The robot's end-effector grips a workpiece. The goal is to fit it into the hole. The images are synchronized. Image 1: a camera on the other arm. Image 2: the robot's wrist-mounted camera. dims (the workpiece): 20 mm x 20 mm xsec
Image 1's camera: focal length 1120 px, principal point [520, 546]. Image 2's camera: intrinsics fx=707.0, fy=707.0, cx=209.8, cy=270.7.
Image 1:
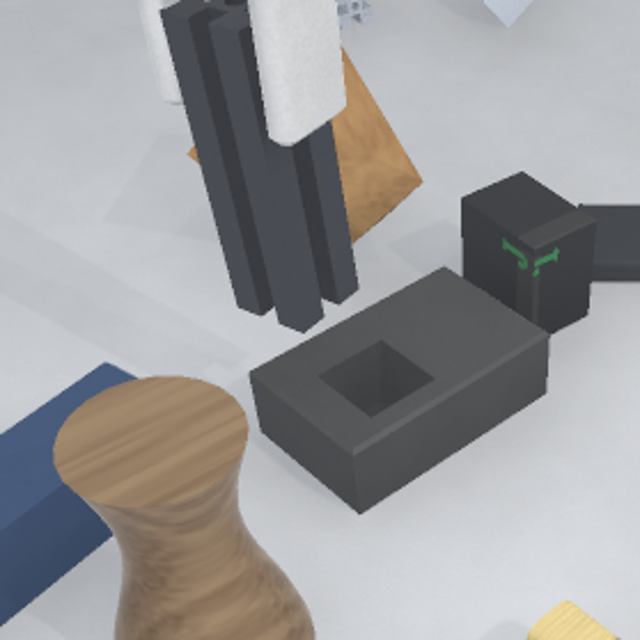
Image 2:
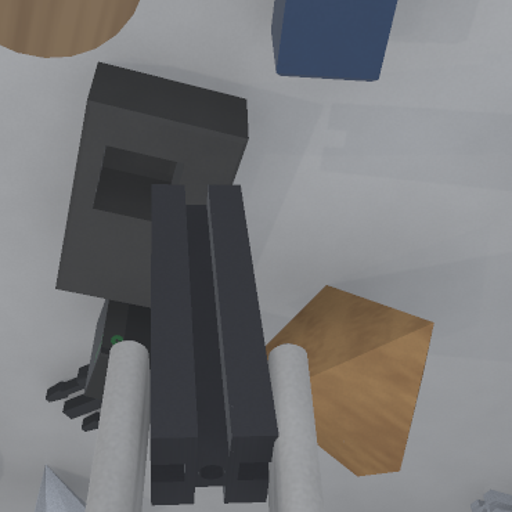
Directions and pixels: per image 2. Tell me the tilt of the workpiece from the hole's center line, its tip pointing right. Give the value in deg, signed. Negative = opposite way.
-4
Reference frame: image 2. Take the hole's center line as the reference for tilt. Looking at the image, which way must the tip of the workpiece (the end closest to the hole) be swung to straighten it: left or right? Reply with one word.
right
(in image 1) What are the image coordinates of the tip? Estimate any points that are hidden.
[298, 298]
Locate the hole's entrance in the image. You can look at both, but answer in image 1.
[376, 377]
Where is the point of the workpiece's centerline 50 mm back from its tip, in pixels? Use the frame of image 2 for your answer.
[206, 390]
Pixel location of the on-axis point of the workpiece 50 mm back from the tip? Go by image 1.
[253, 88]
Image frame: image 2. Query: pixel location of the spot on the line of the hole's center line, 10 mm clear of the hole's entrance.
[134, 210]
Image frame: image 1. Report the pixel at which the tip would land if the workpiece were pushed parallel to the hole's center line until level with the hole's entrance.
[309, 368]
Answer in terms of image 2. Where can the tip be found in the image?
[194, 219]
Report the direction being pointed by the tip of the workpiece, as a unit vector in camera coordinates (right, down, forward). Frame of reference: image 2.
[-0.06, -0.67, 0.74]
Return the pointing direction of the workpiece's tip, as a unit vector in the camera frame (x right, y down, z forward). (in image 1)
[0.03, 0.68, 0.73]
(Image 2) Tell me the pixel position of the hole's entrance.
[137, 186]
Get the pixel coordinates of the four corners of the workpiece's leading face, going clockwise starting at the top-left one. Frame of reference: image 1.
[237, 307], [294, 265], [359, 289], [303, 333]
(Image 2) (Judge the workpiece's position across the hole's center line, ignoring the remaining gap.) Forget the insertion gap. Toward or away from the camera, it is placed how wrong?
Too much toward the camera
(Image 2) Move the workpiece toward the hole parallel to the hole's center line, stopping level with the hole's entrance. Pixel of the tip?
[197, 167]
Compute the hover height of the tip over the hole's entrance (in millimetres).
21.4 mm
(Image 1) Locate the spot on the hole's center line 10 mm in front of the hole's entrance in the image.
[373, 345]
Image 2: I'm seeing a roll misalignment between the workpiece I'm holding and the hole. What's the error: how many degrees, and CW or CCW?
12° CCW
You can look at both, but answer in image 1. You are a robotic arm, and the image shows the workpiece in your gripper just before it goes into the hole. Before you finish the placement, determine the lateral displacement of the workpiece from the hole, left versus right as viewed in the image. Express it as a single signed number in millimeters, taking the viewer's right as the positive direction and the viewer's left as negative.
-15.9 mm
